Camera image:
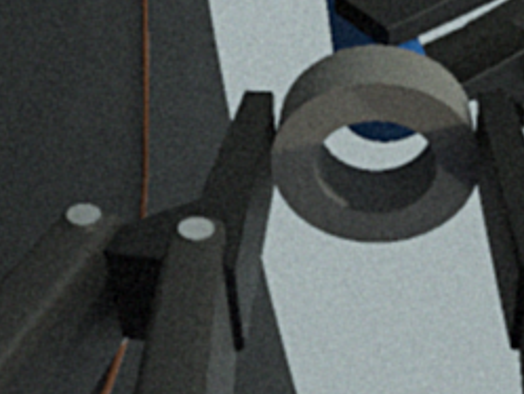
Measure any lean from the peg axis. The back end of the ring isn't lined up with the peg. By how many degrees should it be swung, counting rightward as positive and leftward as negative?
+5.5°
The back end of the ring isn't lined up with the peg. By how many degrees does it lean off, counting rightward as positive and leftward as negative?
-5.5°
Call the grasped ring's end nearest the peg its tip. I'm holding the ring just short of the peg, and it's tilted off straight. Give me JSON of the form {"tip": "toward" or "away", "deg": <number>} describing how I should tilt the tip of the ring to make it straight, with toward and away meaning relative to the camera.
{"tip": "toward", "deg": 8.9}
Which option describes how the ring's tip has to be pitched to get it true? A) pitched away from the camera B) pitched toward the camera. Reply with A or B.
B
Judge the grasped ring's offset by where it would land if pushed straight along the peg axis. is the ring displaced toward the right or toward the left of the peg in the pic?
toward the left
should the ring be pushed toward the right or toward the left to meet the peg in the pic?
toward the right
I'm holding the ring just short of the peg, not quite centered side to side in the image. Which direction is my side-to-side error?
Leftward.
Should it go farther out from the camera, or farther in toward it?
Farther in toward the camera, 1.2 mm.
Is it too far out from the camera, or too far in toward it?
Too far out from the camera, 1.2 mm.
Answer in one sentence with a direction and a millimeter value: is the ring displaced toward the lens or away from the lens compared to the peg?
It is displaced 1.2 mm away from the lens.
